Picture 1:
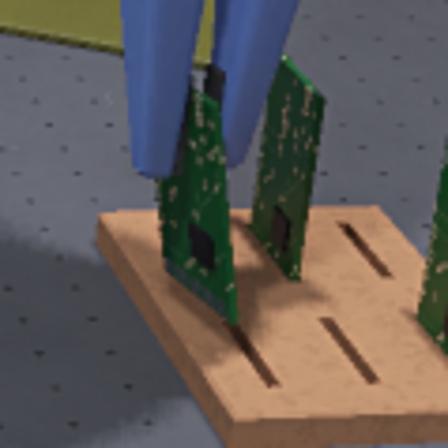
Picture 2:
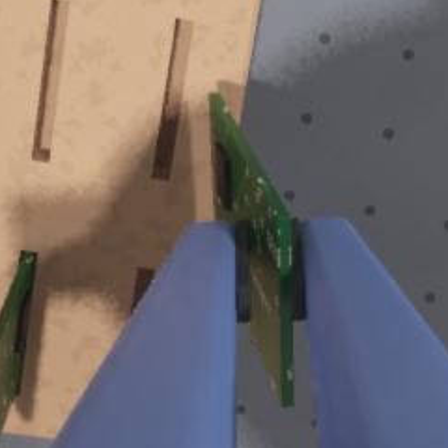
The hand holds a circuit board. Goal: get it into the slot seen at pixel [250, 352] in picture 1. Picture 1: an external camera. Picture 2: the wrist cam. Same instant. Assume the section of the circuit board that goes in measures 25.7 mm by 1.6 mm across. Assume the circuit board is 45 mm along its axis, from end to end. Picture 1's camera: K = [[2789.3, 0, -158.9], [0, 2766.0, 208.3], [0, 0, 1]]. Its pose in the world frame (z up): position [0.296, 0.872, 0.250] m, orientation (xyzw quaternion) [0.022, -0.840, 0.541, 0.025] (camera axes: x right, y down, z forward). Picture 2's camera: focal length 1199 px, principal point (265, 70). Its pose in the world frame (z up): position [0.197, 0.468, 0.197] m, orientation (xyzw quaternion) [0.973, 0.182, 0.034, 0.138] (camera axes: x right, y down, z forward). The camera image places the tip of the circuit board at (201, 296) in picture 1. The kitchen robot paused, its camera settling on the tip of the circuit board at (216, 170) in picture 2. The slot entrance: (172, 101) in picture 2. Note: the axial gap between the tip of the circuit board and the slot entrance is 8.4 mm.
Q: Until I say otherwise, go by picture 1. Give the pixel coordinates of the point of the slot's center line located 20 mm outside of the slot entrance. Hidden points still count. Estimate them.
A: (264, 257)
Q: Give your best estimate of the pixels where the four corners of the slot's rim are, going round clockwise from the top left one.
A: (220, 320), (235, 320), (282, 386), (267, 387)
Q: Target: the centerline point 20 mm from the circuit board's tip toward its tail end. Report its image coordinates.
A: (192, 203)
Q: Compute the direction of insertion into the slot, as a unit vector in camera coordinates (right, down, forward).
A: [-0.07, 0.91, 0.41]
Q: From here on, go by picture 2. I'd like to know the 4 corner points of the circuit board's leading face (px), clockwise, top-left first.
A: (207, 92), (218, 91), (224, 245), (214, 246)
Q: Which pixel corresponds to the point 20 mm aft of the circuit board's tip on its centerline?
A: (243, 226)
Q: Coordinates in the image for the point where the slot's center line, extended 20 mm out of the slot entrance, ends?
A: (164, 144)
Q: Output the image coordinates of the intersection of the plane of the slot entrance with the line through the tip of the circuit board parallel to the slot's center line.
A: (217, 152)
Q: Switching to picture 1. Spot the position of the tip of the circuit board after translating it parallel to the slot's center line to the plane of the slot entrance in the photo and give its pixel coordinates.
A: (195, 336)
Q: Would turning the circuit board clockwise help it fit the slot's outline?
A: Yes.
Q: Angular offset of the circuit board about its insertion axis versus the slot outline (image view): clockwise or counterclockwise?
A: counterclockwise
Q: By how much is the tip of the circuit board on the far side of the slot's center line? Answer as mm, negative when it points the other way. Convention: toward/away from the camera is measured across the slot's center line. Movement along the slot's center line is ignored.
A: 4
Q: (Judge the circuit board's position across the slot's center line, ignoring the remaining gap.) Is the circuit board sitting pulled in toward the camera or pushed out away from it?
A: Pushed out away from the camera, 4 mm.
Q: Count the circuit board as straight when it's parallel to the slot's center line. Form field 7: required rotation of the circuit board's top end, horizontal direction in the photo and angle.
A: Right, 11°
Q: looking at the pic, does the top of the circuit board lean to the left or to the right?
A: left
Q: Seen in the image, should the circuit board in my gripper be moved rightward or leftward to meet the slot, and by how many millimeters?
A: Rightward, 11 mm
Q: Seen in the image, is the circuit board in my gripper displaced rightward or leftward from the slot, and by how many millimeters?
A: Leftward, 11 mm
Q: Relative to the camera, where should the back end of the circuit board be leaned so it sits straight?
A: Away from the camera
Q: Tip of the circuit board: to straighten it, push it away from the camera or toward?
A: Toward
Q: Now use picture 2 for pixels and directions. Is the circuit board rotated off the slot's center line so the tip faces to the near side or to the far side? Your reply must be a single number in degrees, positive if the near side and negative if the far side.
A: 0
